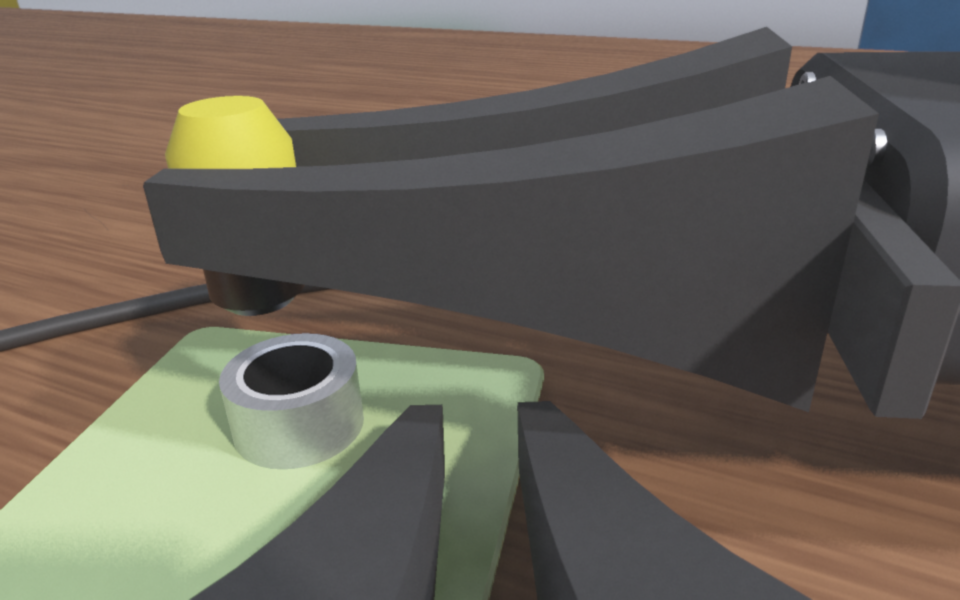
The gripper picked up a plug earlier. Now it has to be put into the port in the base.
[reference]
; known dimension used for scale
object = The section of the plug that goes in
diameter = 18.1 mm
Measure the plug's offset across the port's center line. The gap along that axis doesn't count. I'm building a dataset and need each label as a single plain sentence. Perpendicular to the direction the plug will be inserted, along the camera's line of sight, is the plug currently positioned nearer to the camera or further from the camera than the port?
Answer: It is positioned nearer to the camera.
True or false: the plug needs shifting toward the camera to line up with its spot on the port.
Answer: False
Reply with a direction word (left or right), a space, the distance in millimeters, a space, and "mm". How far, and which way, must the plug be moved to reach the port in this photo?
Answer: right 2.8 mm
